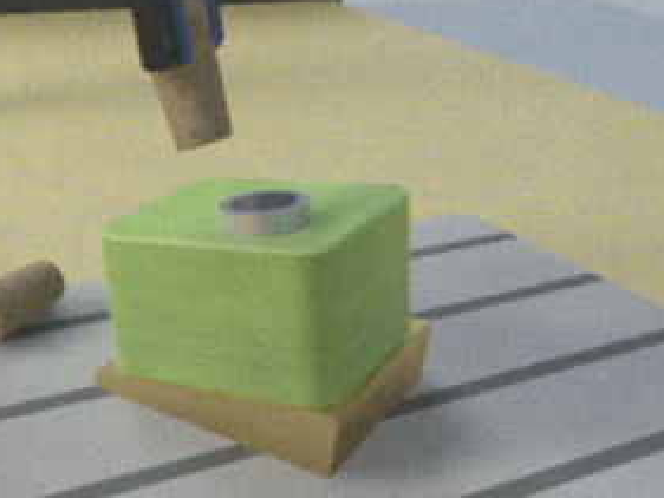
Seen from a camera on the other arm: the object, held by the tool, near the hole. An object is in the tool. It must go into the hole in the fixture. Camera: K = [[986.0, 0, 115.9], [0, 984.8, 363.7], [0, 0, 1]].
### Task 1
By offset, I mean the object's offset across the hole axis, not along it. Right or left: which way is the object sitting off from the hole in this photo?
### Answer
left
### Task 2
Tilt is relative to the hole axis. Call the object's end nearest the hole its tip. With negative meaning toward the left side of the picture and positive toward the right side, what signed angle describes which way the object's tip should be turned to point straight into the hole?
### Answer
-11°
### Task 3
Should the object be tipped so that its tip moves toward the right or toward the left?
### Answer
Its tip should move toward the left.
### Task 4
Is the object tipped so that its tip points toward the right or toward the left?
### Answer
Its tip points toward the right.
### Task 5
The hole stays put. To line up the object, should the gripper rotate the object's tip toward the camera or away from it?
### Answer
Rotate the tip 15° away from the camera.
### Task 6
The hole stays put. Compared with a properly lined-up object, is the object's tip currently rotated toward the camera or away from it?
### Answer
The tip is rotated 15° toward the camera.
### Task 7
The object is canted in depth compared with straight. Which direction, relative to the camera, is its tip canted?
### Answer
Toward the camera
